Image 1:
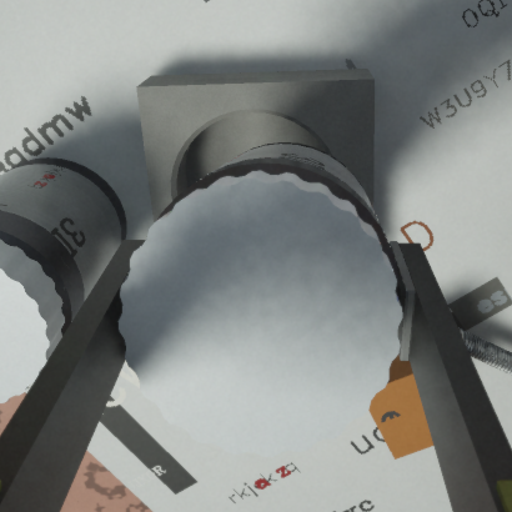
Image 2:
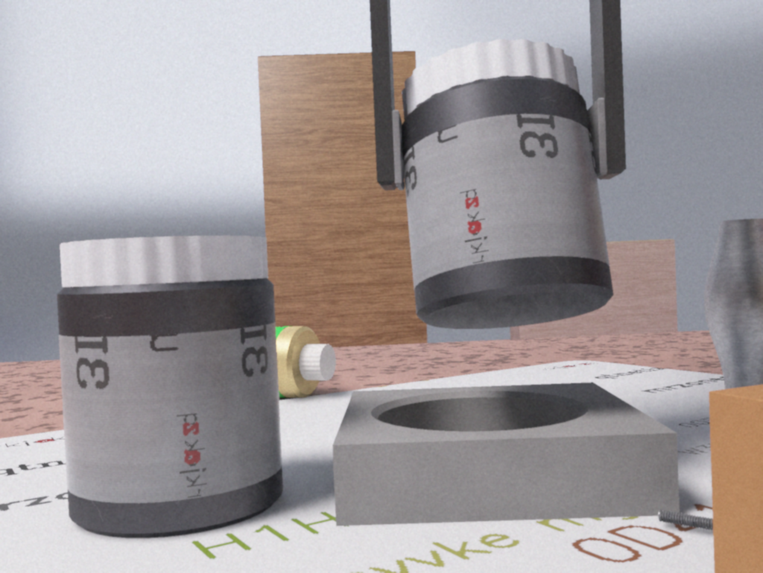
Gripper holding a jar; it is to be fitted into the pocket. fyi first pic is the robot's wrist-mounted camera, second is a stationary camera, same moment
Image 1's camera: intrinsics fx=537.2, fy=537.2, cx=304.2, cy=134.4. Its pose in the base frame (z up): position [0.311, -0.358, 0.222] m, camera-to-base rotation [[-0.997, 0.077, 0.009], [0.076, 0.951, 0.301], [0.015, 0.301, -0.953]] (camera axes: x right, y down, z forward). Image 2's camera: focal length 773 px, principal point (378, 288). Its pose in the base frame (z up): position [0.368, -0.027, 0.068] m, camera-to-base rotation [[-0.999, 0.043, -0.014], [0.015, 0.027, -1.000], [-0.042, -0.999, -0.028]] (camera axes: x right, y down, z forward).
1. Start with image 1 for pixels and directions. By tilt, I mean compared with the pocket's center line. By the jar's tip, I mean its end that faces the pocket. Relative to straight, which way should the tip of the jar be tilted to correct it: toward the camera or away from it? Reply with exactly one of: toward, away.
toward
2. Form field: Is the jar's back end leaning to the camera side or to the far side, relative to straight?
The back end leans 14° to the camera side.
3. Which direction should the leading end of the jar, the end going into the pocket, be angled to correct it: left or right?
left
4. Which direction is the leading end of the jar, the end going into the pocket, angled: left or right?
right
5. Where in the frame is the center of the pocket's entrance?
(256, 191)
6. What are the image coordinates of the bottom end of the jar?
(285, 229)
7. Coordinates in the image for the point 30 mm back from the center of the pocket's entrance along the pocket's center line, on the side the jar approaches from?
(249, 225)
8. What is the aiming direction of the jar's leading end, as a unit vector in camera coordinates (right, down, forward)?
[0.03, -0.06, 1.00]
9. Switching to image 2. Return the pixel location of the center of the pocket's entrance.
(477, 408)
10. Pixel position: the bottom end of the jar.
(513, 312)
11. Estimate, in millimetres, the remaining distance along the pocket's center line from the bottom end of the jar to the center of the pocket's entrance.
30.3 mm
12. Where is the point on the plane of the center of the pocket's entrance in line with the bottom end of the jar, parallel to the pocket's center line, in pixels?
(517, 408)
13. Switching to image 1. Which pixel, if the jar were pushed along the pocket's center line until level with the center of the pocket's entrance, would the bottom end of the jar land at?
(287, 194)
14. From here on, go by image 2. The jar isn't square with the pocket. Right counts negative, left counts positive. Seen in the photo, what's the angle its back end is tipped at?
4°
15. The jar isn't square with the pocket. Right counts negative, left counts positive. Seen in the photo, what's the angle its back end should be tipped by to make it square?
-4°
